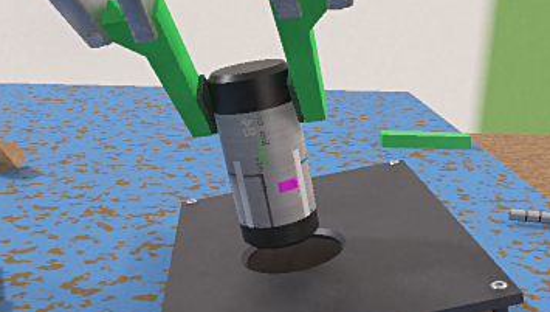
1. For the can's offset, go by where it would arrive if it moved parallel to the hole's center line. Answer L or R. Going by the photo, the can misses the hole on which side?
L
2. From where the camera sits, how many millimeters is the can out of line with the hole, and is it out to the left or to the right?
3.3 mm, to the left
